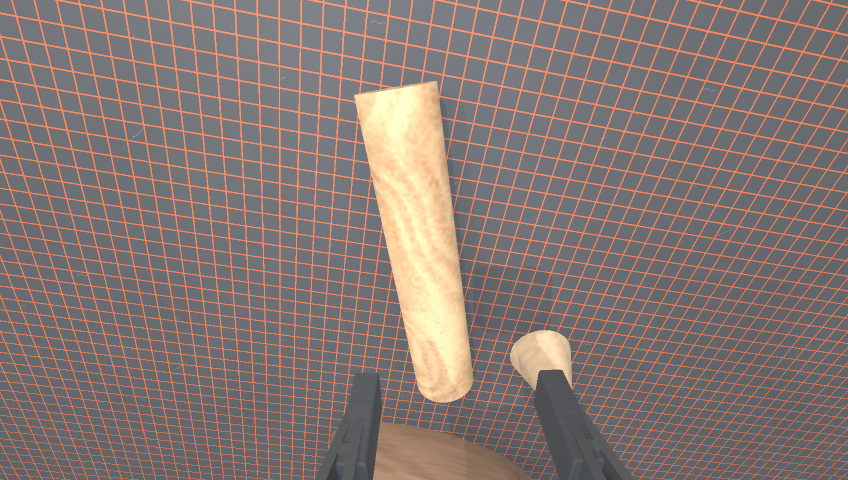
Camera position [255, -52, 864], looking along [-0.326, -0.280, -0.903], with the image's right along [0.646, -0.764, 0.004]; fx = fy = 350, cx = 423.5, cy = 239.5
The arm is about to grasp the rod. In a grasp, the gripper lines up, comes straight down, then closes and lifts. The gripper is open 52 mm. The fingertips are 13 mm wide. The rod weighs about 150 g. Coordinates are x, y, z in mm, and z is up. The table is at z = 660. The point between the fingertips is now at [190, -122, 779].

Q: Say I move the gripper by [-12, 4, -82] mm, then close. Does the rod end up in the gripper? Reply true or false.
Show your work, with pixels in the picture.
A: Open fingertips: [378, 277] and [471, 275]
Their height above the table: 37 mm
Way in: clear.
The fingers overlap it by 3 mm from their tips.
They meet a corner or a slope.
That's too steep for friction to hold.
Answer: false

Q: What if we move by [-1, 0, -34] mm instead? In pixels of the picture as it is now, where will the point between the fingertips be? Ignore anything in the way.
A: [449, 324]

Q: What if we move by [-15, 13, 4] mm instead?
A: [400, 405]

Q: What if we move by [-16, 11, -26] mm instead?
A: [404, 345]

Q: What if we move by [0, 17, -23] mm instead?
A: [420, 318]
